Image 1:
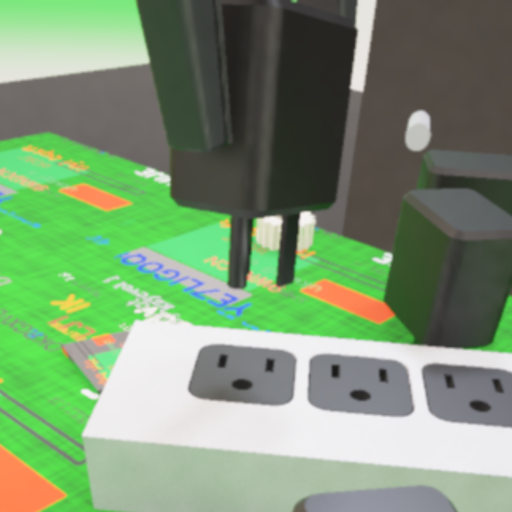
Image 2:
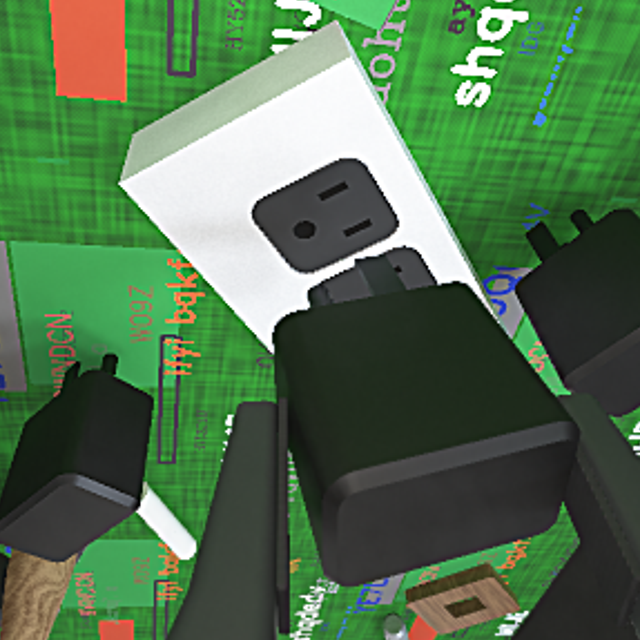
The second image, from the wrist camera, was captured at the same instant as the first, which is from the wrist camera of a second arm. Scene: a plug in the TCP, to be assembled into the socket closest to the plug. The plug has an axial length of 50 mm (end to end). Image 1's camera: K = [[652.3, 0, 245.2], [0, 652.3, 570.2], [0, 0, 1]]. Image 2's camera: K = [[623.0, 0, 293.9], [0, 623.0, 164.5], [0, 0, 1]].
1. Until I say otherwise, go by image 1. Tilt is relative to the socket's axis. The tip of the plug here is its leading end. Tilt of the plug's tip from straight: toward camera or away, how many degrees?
Toward, 11°

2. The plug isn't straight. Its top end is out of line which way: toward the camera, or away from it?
away

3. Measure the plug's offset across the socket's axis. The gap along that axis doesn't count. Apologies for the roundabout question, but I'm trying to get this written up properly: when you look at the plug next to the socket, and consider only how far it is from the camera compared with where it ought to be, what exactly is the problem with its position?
It's too far from the camera

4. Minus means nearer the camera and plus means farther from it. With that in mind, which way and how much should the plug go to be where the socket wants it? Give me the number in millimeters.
-0.9 mm
